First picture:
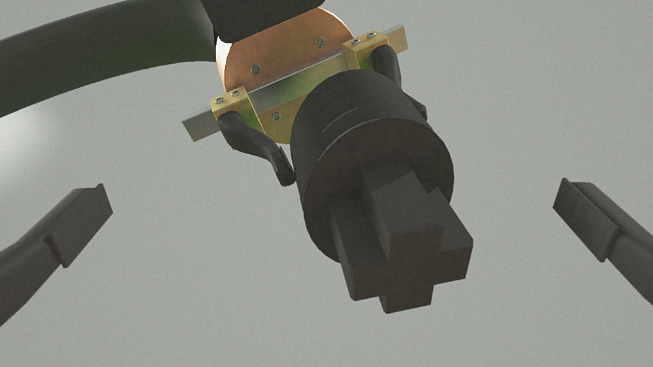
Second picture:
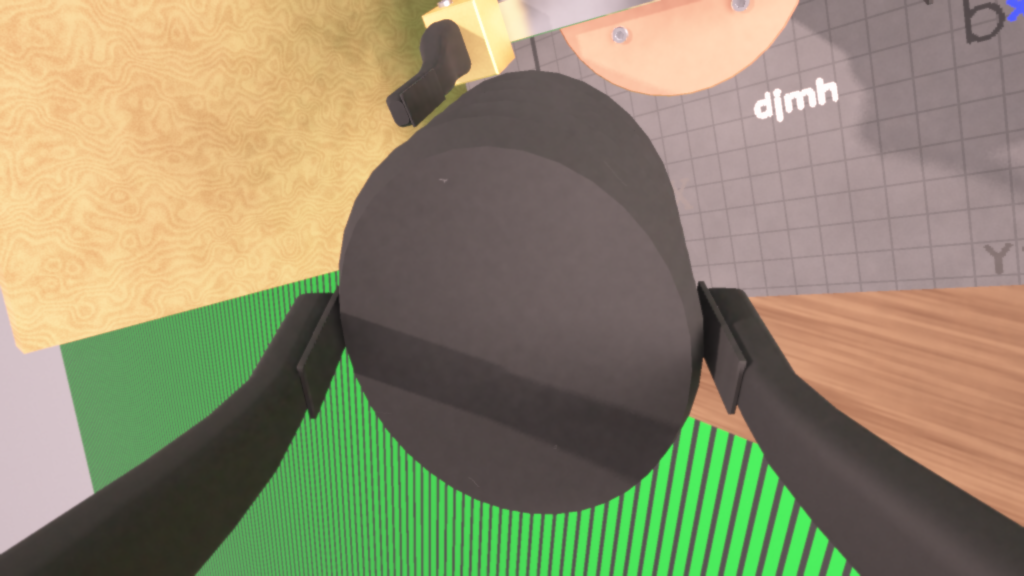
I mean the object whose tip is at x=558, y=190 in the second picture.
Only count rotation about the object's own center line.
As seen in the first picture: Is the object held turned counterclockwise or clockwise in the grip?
Clockwise
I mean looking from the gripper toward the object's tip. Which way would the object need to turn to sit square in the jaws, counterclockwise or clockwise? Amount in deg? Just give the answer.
13° clockwise
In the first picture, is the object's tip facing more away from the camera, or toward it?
Toward
